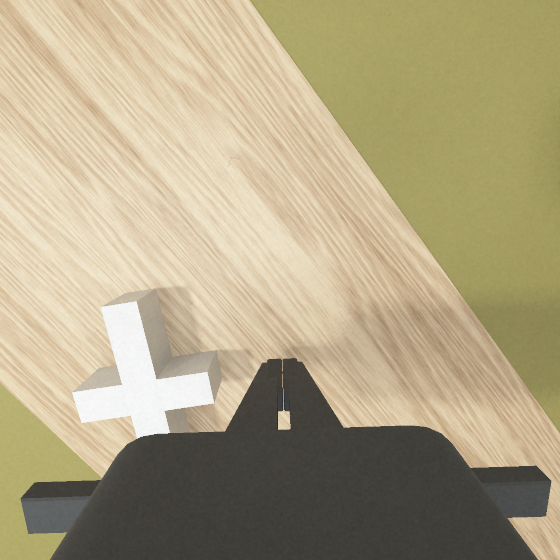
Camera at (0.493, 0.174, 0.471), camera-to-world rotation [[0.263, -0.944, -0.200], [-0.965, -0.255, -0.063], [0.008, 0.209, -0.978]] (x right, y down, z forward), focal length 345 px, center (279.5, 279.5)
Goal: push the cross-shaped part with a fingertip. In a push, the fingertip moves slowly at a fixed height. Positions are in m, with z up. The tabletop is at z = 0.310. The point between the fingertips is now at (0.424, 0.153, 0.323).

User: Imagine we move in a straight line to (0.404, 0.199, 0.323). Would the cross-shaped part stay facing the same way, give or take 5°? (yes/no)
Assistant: yes

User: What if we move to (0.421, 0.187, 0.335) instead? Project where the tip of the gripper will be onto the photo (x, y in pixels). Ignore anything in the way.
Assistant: (204, 365)
